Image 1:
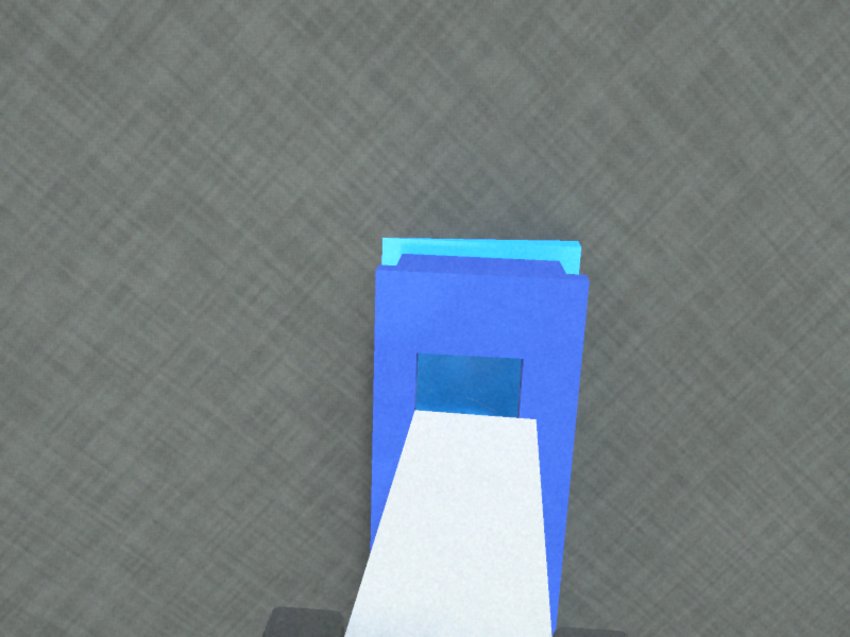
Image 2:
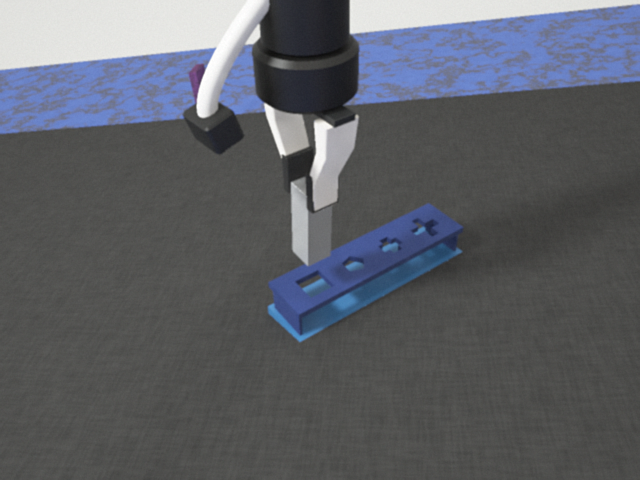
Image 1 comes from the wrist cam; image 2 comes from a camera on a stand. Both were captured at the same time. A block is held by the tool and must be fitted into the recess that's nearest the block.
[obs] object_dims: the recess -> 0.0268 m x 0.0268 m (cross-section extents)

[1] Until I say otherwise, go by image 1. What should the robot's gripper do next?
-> Tilt the block's rear end 2.7° right, pivoting on its tip. Shift the block 1.4 mm left and 1.0 mm away from the camera. Then push it straight in.
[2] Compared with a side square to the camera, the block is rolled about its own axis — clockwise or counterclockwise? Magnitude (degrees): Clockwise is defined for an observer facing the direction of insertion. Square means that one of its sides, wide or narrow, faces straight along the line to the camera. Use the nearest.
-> counterclockwise, 2.6°
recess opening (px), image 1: (467,405)
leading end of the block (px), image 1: (471,469)
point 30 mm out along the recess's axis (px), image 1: (465,457)
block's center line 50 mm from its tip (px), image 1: (454,626)
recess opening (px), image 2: (314,283)
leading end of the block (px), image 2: (311,253)
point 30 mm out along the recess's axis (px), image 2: (313,259)
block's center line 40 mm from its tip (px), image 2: (311,219)
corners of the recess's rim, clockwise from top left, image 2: (294,281), (318,269), (334,285), (311,297)
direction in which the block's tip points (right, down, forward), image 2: [0.00, 0.75, 0.67]
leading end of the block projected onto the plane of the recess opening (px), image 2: (312,283)
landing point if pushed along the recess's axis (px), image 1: (472,402)
